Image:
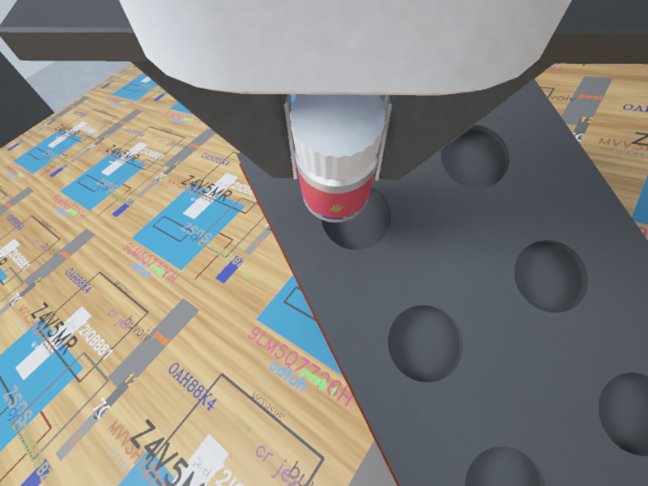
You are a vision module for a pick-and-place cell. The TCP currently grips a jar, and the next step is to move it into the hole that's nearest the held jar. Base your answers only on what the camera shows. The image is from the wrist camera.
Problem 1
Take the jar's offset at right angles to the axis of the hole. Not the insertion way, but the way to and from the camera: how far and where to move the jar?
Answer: 2 mm closer to the camera
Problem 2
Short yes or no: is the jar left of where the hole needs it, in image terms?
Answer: Yes
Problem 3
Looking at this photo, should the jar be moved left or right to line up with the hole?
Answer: It should be moved right.
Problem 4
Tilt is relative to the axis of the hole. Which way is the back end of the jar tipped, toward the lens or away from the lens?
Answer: Away from the lens
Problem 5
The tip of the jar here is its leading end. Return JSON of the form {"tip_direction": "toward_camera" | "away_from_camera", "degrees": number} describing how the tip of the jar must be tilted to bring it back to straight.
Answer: {"tip_direction": "away_from_camera", "degrees": 3.2}
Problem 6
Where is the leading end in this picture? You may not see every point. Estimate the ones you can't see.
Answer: (335, 192)
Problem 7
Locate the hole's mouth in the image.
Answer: (355, 215)
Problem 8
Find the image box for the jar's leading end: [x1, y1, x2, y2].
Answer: [309, 168, 362, 218]
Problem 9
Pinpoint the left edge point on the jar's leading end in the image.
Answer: (309, 189)
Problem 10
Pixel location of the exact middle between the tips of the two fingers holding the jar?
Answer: (336, 172)
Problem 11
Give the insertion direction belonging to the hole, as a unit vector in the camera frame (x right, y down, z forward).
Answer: [0.02, 0.20, 0.98]
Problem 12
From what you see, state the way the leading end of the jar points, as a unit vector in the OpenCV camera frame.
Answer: [0.02, 0.25, 0.97]
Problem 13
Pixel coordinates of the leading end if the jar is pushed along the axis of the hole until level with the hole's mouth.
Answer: (335, 206)
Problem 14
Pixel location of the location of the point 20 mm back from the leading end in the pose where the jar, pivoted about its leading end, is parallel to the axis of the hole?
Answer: (336, 169)
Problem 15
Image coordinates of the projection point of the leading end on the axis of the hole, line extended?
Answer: (358, 202)
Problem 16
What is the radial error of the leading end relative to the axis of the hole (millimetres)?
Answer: 8
